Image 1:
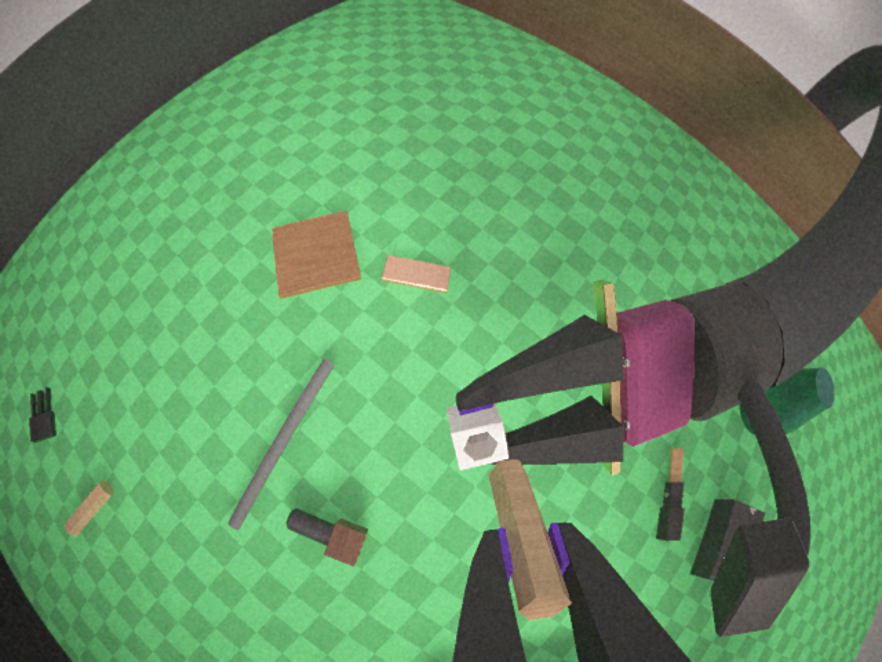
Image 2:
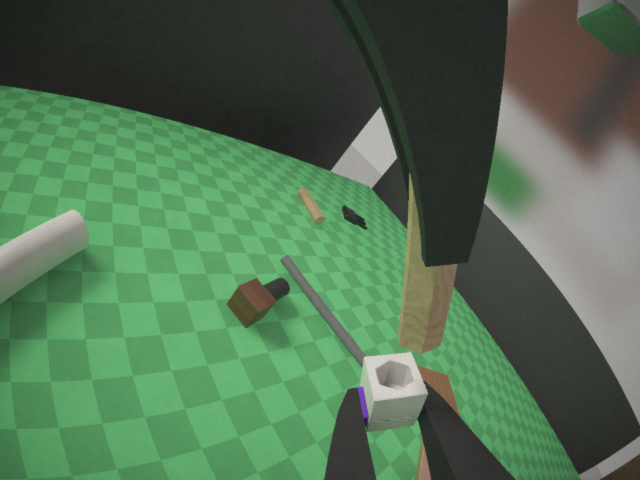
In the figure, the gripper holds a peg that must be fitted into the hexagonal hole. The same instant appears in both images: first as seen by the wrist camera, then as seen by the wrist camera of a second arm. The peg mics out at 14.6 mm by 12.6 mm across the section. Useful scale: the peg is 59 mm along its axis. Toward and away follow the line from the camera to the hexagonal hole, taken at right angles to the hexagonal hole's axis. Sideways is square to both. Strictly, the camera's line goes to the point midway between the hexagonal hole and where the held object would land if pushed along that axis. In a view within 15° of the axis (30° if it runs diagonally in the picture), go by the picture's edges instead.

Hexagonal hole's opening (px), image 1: [480, 446]
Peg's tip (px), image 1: [507, 473]
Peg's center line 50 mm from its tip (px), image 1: [538, 583]
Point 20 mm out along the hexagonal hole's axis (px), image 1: [488, 475]
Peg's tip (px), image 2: [418, 338]
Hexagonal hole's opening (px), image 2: [394, 374]
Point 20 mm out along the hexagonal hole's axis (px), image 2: [404, 335]
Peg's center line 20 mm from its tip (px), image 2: [427, 281]
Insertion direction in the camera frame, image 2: [0.00, 0.92, 0.39]
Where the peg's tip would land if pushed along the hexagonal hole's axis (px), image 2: [404, 387]
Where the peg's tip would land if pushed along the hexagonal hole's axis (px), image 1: [495, 439]
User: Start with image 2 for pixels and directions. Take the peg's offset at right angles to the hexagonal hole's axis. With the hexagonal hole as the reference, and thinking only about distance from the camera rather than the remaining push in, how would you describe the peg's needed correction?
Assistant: Further from the camera
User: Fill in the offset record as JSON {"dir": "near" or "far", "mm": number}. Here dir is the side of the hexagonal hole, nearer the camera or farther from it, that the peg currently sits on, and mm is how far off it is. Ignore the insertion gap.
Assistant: {"dir": "near", "mm": 5}
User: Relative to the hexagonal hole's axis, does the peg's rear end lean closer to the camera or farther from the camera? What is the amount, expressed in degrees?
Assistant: Farther, 0.3 deg
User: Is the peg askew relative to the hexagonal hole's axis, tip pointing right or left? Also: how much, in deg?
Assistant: Right, 3.1 deg
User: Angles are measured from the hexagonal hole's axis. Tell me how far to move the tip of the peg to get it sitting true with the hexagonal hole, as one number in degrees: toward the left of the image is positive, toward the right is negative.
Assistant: 3.1°
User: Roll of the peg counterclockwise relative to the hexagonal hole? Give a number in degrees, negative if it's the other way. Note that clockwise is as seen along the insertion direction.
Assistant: -12.6
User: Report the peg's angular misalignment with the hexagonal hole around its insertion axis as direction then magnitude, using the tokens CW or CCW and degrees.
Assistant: CW 12.6
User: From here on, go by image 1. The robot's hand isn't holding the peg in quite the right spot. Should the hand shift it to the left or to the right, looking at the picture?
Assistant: It should shift it to the left.
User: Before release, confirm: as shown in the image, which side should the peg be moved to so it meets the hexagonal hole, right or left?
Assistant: Left
